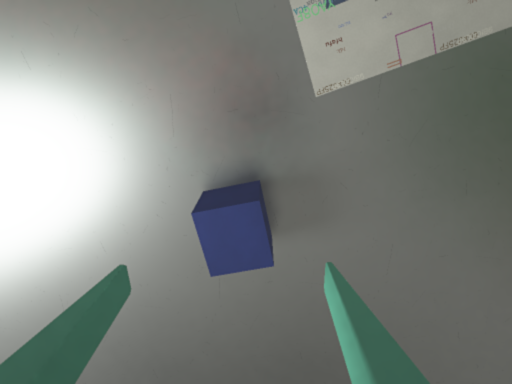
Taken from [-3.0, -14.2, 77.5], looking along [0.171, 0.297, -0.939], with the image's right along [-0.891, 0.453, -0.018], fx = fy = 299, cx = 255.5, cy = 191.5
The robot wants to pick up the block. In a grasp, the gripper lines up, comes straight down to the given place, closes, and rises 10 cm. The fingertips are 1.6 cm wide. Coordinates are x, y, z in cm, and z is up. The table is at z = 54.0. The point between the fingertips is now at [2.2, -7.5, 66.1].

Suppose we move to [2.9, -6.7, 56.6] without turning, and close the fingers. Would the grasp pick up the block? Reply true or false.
true

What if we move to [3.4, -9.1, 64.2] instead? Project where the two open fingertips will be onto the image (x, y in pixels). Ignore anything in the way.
[107, 241] and [282, 238]

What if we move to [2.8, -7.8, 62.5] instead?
[143, 240] and [299, 238]
